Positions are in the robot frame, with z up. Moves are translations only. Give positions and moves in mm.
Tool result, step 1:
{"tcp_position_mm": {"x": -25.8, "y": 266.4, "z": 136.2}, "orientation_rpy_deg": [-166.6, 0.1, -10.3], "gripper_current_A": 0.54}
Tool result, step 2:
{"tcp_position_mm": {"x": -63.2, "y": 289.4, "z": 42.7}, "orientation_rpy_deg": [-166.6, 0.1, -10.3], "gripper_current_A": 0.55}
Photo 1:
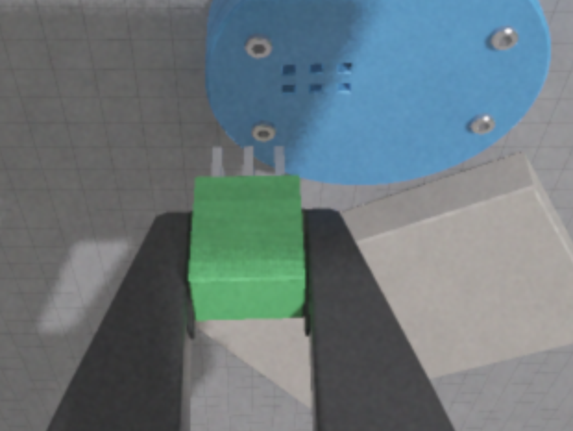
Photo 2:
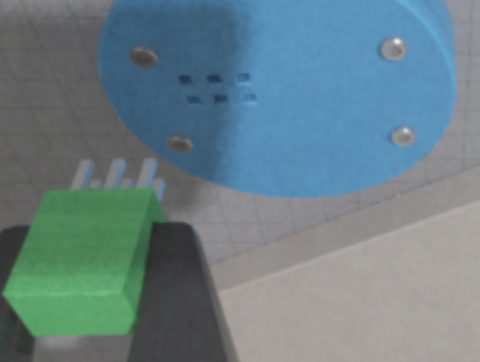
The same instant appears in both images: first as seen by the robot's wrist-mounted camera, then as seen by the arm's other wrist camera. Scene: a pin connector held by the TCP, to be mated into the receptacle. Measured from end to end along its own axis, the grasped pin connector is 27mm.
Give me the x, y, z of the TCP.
{"x": -63.2, "y": 289.4, "z": 42.7}
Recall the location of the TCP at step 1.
{"x": -25.8, "y": 266.4, "z": 136.2}
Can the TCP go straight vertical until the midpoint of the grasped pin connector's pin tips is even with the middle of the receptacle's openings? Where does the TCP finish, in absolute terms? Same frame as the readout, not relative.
{"x": -63.2, "y": 289.4, "z": 24.7}
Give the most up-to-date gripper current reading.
0.55 A
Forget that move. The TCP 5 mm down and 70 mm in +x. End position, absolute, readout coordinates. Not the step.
{"x": 6.8, "y": 289.4, "z": 37.7}
